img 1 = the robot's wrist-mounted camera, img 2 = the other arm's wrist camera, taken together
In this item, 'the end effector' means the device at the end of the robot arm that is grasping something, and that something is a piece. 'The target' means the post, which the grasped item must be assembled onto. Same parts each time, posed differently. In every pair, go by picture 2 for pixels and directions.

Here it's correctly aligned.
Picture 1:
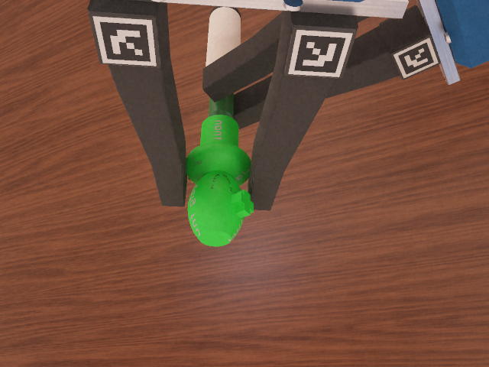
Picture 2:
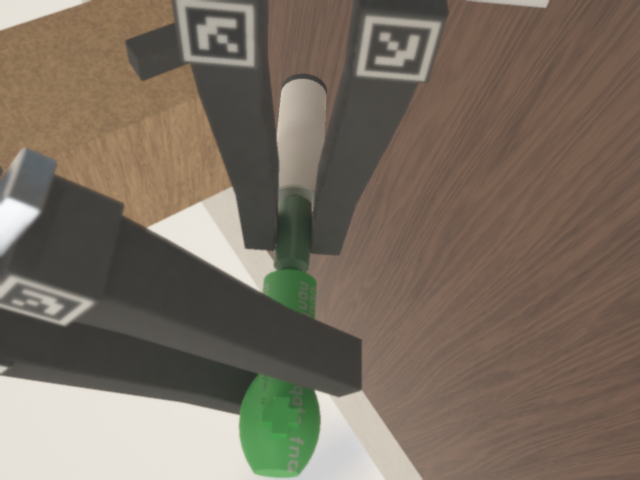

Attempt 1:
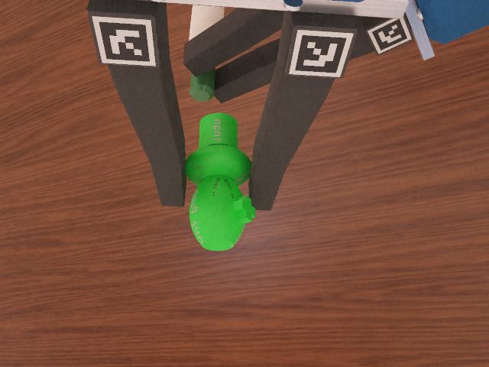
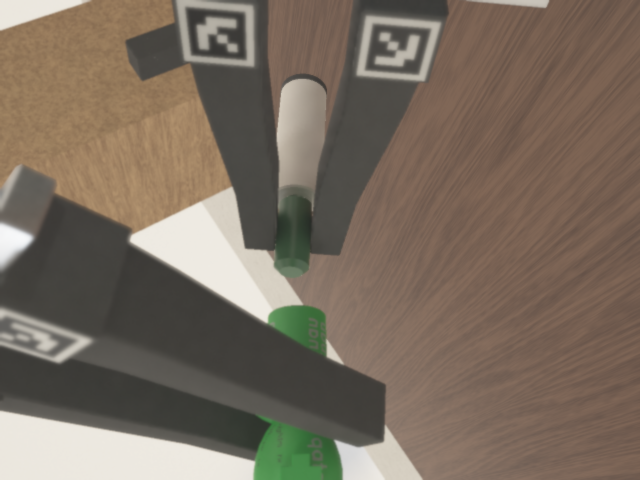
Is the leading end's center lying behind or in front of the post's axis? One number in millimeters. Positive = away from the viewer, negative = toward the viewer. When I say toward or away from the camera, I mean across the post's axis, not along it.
-9.1
